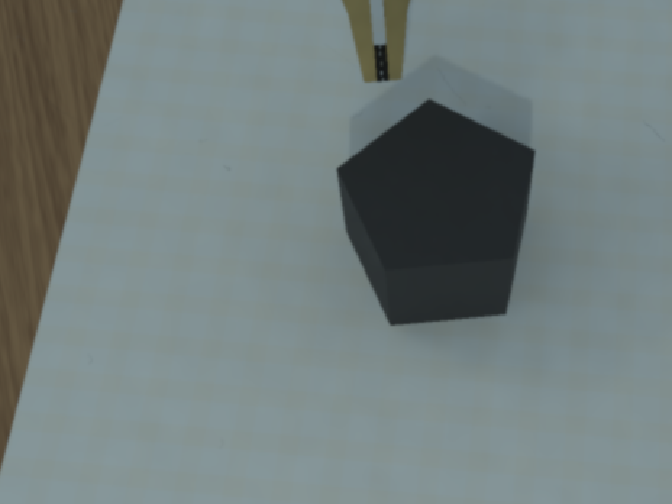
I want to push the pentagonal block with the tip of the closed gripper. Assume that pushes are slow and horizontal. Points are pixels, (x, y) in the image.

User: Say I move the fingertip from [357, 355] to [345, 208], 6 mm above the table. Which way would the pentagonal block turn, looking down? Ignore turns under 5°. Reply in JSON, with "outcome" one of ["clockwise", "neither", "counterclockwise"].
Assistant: {"outcome": "clockwise"}
